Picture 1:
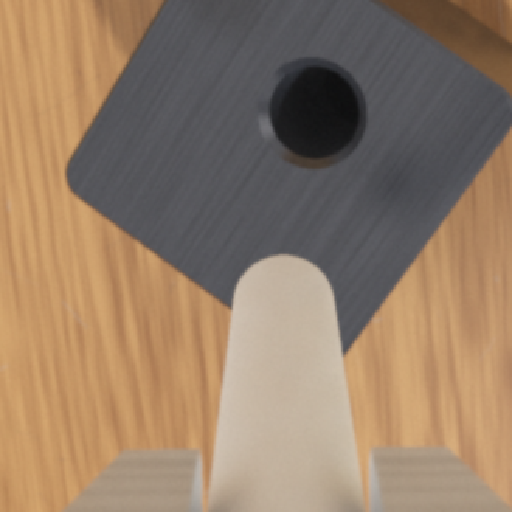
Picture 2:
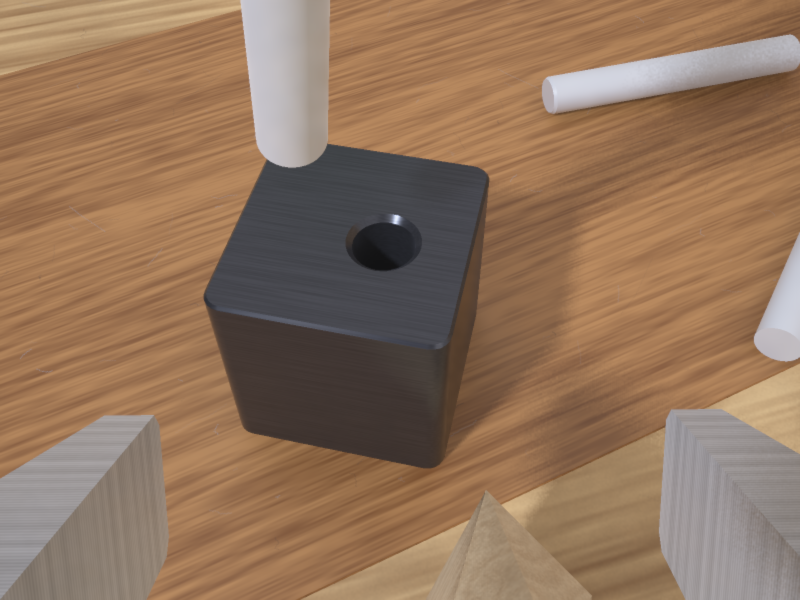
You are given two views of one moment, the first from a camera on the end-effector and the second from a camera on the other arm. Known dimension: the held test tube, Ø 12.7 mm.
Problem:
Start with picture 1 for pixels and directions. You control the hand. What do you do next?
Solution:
Swing the held test tube's rear end 15 degrees left, pivoting on its tip. Shift the held test tube 6.0 mm left and 18.5 mm up in the image. Then push it straight in.
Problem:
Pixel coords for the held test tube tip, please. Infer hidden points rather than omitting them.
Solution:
x=283, y=302
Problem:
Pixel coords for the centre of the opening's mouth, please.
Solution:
x=311, y=113
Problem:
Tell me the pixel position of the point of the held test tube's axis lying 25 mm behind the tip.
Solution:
x=284, y=362
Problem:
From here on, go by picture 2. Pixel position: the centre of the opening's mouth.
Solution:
x=383, y=241
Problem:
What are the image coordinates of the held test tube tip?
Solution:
x=292, y=140
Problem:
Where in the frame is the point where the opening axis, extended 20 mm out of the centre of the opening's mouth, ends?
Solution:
x=381, y=177
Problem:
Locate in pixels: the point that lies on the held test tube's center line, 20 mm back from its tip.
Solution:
x=288, y=67
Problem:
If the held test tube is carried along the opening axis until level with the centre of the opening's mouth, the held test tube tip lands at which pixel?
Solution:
x=312, y=284
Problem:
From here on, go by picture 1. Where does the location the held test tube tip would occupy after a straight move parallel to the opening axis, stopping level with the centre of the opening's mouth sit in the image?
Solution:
x=348, y=233
